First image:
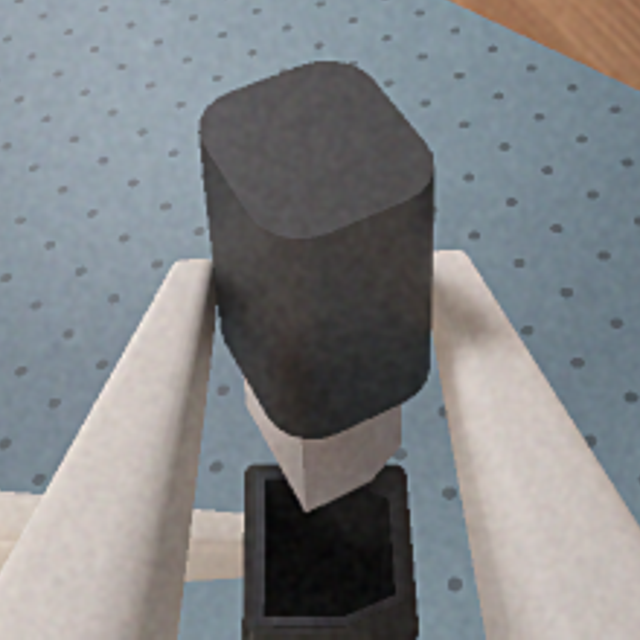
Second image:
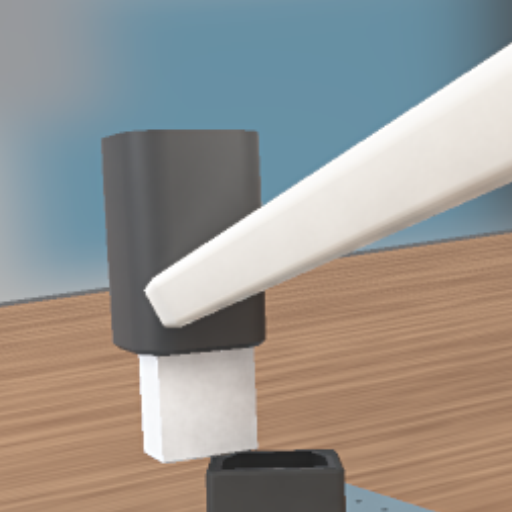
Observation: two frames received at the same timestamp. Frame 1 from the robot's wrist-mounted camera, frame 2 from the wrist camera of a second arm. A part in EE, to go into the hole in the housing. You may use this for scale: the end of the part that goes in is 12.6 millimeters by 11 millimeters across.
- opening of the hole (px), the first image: (328, 545)
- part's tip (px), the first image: (327, 434)
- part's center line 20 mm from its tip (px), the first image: (321, 298)
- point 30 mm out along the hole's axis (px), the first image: (342, 337)
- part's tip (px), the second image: (194, 448)
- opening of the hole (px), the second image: (274, 459)
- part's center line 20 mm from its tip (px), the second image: (186, 291)
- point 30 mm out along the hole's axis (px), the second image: (268, 221)
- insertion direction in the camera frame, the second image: [0.03, 1.00, 0.09]
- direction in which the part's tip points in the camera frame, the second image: [0.04, 0.99, 0.16]
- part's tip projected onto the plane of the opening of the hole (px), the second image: (194, 461)
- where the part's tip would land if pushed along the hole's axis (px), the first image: (326, 444)

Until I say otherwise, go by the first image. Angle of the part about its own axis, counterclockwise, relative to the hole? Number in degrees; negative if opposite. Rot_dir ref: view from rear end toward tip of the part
26

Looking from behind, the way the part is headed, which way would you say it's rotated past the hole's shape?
Counterclockwise.

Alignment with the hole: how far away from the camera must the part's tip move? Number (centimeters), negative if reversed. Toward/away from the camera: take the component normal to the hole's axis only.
-1.01

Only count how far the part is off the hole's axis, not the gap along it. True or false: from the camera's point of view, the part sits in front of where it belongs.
False

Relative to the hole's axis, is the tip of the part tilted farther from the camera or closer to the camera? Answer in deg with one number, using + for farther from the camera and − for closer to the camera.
0

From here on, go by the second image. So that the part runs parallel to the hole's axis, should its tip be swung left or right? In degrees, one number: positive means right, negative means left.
-1

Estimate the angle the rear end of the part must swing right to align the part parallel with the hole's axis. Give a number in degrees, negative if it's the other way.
1
